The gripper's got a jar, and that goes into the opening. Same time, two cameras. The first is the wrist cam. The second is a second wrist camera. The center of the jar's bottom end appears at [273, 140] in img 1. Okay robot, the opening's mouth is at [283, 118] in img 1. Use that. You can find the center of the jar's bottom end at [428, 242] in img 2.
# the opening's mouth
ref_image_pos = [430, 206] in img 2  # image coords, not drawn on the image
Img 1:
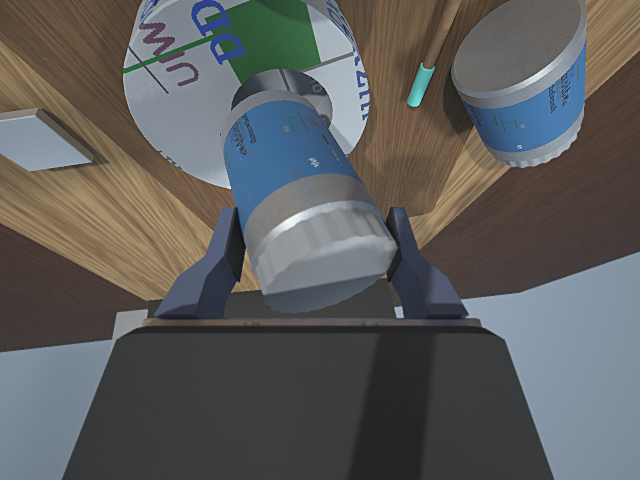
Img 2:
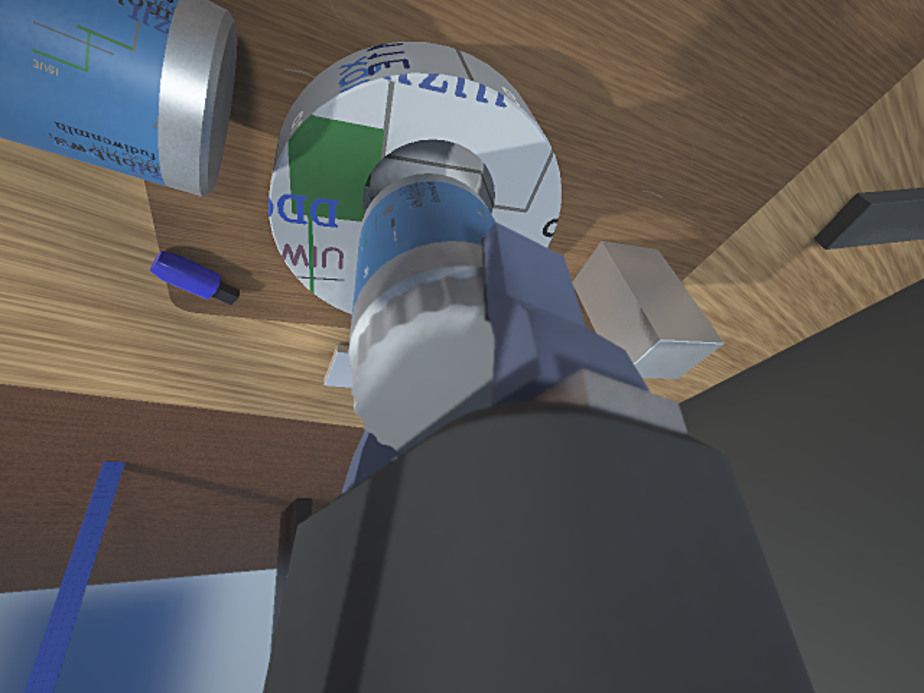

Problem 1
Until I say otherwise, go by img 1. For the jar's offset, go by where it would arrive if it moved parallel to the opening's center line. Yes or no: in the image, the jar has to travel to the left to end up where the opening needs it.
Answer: No
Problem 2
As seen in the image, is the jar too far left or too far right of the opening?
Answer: Too far left
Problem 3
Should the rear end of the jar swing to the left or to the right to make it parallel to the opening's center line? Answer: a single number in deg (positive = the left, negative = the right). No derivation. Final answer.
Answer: 12
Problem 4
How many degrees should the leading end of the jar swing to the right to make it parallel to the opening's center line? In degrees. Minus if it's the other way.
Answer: 12
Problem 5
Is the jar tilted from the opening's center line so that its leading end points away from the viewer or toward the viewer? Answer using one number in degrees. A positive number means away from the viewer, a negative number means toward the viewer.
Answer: 9
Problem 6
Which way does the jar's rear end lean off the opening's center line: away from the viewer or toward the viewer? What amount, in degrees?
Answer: 9° toward
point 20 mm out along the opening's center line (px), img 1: [286, 143]
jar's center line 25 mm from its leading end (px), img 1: [285, 168]
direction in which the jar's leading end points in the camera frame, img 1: [-0.34, -0.78, 0.53]
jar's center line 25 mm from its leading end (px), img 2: [434, 269]
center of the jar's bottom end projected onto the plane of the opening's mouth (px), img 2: [423, 217]
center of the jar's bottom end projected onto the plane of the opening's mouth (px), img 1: [271, 118]
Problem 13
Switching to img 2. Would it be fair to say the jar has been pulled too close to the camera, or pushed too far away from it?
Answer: pushed
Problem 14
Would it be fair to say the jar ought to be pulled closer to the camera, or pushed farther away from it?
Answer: pulled
